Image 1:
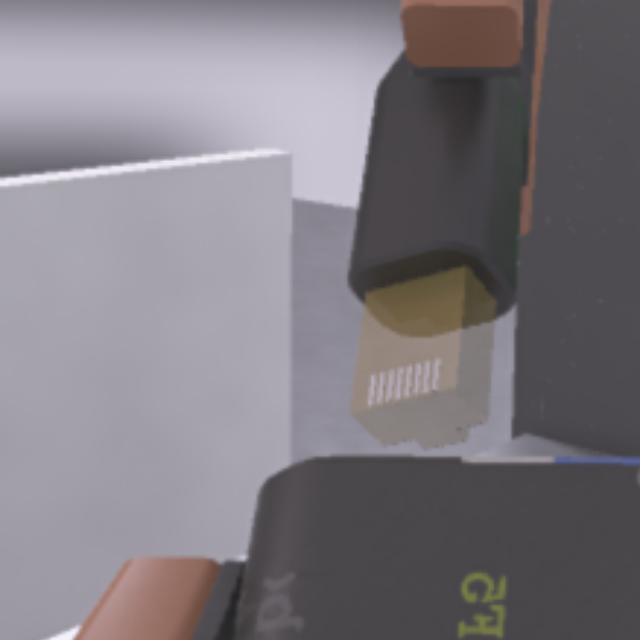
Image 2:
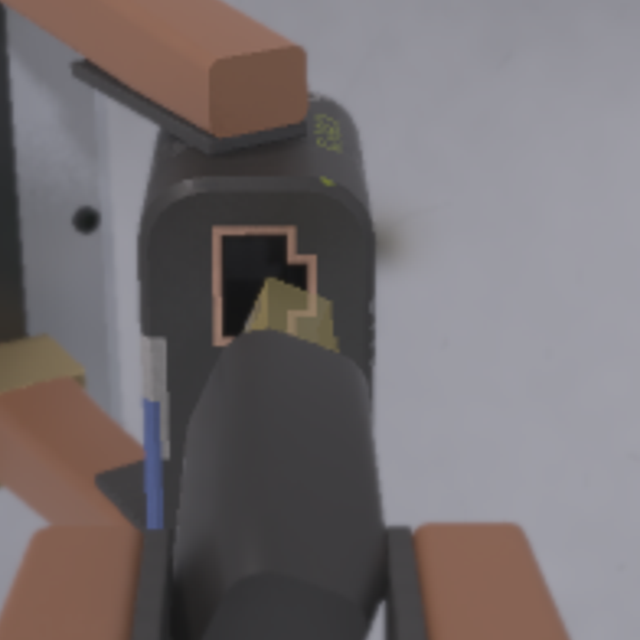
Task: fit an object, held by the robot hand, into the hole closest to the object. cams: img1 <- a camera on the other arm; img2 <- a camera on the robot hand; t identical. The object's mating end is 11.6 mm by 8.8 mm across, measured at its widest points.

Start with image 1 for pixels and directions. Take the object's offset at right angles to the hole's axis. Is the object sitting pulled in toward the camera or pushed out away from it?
Pushed out away from the camera, 2 mm.
